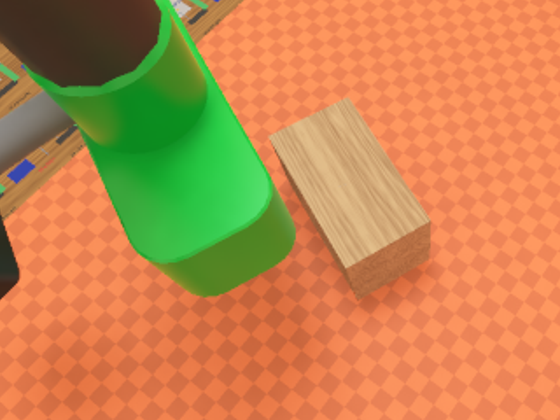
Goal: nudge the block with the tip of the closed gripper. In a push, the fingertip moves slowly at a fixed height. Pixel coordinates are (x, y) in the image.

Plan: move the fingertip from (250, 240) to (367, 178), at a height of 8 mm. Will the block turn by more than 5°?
Yes
